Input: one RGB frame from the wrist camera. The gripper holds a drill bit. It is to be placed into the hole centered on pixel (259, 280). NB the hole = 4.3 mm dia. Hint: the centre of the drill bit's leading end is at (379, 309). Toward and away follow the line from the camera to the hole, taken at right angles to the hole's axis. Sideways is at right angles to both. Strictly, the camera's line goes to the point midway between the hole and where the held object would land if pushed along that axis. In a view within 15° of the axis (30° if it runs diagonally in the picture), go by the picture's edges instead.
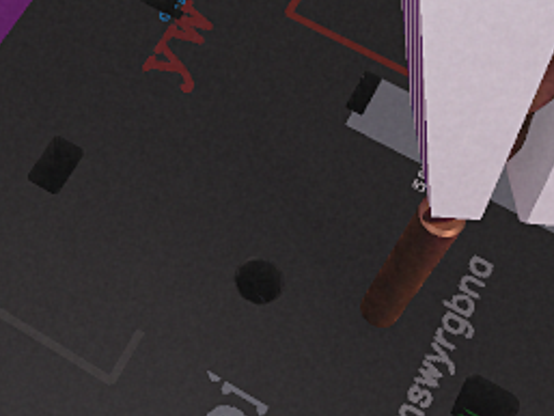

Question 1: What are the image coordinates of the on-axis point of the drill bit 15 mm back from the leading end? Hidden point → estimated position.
(415, 255)
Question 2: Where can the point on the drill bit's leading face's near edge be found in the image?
(371, 326)
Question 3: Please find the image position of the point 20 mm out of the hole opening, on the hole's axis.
(287, 201)
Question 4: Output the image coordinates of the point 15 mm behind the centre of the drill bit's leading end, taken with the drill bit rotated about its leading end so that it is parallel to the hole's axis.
(415, 255)
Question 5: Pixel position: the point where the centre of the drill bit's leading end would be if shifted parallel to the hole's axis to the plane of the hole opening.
(376, 314)
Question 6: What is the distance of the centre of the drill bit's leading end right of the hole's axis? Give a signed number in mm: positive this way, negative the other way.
11
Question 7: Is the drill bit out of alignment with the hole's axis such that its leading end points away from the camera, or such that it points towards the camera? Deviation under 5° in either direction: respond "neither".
neither
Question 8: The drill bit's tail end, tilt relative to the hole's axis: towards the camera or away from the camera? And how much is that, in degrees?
0°
